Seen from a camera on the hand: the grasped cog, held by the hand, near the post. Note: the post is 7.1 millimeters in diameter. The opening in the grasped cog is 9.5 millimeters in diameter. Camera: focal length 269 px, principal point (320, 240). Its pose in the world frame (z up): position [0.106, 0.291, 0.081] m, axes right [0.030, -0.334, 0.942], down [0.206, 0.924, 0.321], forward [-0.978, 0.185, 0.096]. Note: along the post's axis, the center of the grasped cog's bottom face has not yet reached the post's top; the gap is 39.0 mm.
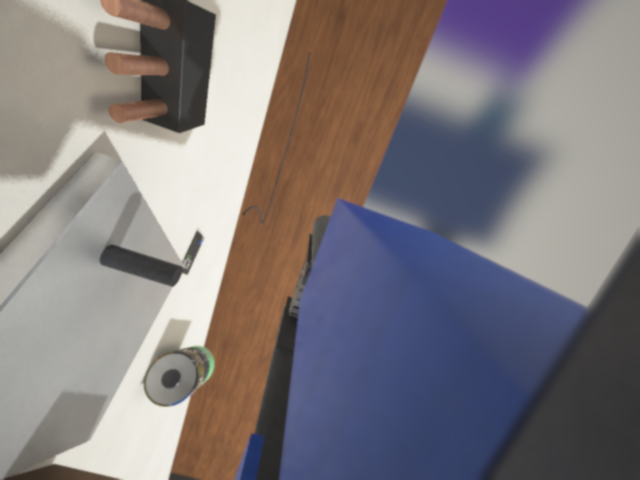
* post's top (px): (177, 276)
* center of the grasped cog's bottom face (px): (300, 277)
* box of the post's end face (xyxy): [171, 265, 182, 287]
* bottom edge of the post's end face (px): (172, 287)
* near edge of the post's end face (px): (173, 275)
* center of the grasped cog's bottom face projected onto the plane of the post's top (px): (200, 245)
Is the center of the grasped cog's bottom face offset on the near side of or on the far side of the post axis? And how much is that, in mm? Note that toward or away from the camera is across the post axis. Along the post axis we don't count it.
far side, 10.2 mm
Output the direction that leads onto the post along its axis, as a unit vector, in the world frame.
[0.00, 0.00, -1.00]
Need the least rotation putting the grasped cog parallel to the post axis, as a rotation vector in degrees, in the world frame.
[0, -1, 0]
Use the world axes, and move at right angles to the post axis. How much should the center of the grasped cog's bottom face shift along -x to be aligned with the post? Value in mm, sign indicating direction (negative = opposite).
-14.3
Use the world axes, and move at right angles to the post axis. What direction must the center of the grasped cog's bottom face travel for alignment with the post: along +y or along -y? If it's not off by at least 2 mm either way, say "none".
+y
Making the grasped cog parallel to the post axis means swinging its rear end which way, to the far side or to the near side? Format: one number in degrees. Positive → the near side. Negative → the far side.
-1
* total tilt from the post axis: 1°
